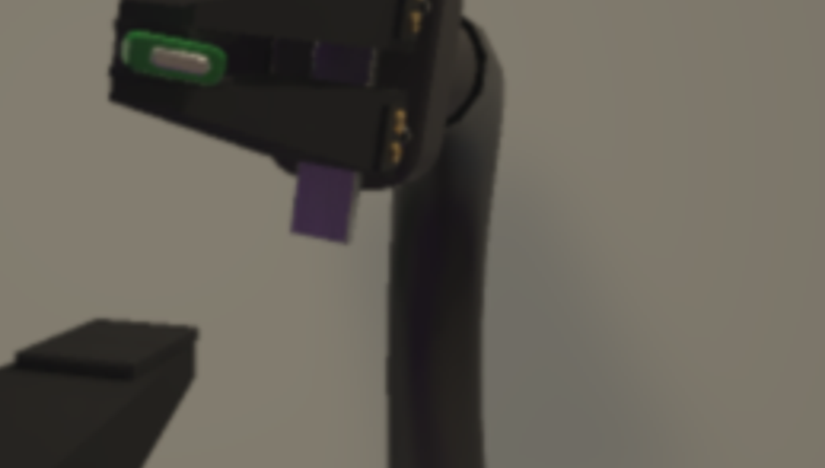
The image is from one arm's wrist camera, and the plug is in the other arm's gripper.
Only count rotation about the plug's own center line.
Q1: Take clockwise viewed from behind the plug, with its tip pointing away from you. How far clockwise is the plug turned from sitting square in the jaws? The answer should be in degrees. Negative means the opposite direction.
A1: -4
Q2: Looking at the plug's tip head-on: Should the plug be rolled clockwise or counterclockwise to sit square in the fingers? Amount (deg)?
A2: 4° counterclockwise
